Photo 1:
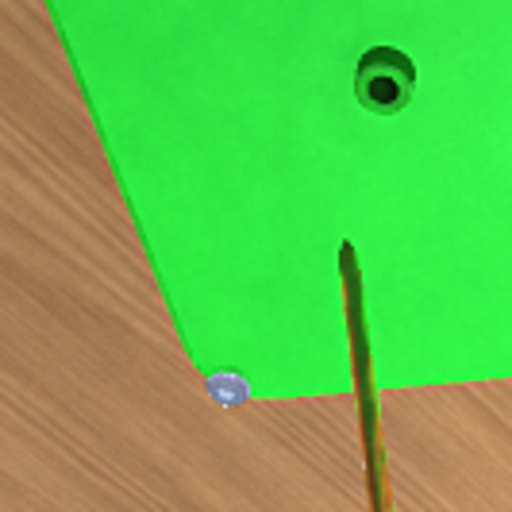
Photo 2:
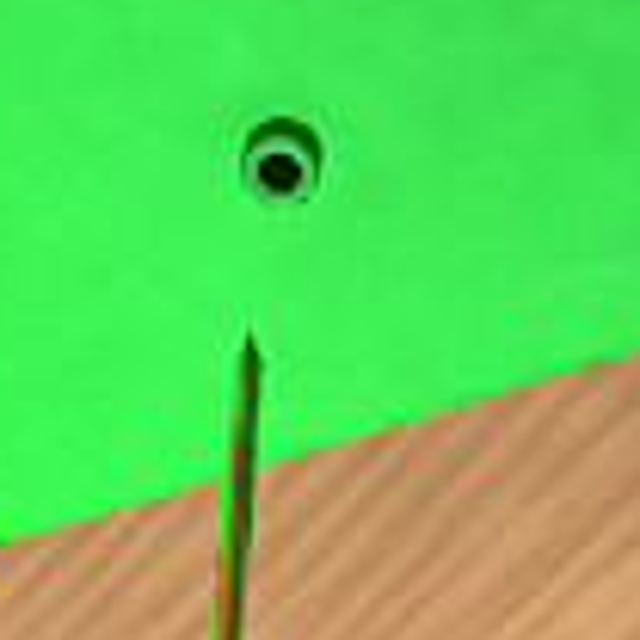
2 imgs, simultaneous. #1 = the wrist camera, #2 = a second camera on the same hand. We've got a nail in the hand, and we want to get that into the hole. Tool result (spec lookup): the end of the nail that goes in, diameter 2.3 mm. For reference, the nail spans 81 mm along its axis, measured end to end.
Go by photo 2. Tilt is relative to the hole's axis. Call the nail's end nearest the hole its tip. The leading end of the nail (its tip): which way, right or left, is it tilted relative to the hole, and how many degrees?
Left, 5°
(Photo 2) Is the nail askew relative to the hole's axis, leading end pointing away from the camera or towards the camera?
towards
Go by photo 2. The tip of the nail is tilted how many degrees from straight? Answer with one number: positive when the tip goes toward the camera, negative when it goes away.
+10°
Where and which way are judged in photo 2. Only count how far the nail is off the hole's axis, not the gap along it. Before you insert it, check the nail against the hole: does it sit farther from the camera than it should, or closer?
Closer
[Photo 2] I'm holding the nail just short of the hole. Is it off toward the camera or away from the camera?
It's off toward the camera.
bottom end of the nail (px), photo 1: (345, 239)
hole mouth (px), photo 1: (382, 91)
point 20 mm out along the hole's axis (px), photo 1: (363, 184)
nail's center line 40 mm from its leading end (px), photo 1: (379, 497)
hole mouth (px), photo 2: (279, 174)
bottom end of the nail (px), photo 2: (250, 335)
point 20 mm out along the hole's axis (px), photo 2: (256, 275)
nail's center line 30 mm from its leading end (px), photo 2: (229, 610)
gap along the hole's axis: 31.7 mm
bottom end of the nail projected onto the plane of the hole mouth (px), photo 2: (287, 167)
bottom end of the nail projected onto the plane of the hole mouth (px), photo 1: (378, 84)
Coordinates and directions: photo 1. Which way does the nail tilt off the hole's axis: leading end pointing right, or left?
left
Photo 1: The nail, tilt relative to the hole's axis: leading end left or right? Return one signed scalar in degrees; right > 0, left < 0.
-11
